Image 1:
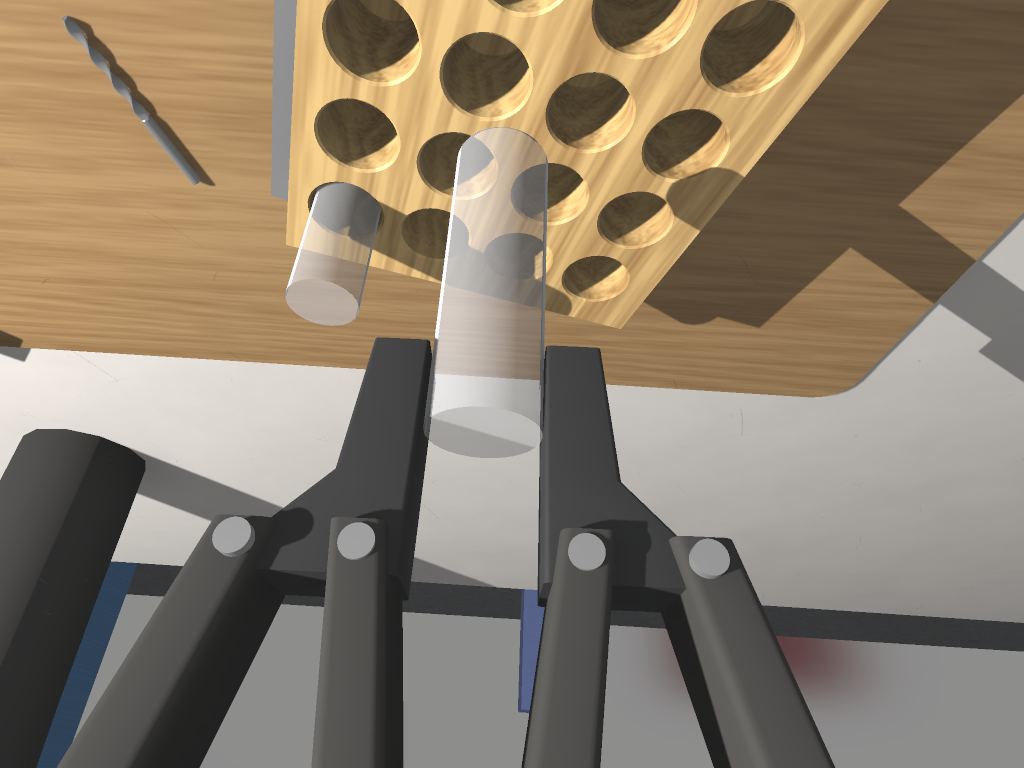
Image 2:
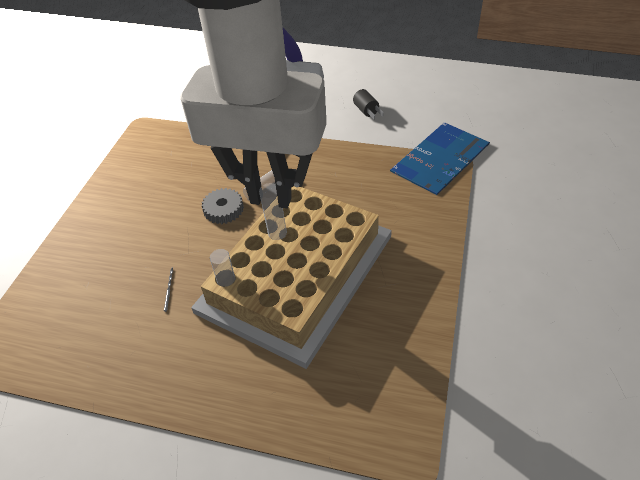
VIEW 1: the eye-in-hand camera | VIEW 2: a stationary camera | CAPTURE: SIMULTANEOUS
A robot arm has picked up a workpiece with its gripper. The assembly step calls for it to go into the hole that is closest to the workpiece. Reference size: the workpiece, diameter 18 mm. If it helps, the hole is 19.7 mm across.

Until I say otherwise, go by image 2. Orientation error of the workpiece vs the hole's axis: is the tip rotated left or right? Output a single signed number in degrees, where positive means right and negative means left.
1.2

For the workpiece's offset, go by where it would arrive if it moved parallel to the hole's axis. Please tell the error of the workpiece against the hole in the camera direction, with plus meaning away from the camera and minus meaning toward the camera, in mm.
-2 mm

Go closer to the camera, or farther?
Farther.

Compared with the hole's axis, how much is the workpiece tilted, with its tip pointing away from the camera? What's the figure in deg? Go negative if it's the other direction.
2.3
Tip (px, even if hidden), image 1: (502, 162)
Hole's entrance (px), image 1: (486, 79)
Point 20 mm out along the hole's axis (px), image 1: (480, 135)
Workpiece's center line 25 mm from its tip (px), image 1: (495, 258)
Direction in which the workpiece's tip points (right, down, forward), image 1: [0.04, -0.87, 0.50]
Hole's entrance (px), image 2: (275, 251)
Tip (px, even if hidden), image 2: (277, 233)
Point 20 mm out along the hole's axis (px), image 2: (273, 238)
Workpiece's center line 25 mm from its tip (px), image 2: (274, 216)
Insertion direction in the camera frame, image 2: [0.05, 0.66, 0.75]
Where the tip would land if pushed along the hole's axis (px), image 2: (280, 252)
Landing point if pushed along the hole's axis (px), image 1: (508, 81)
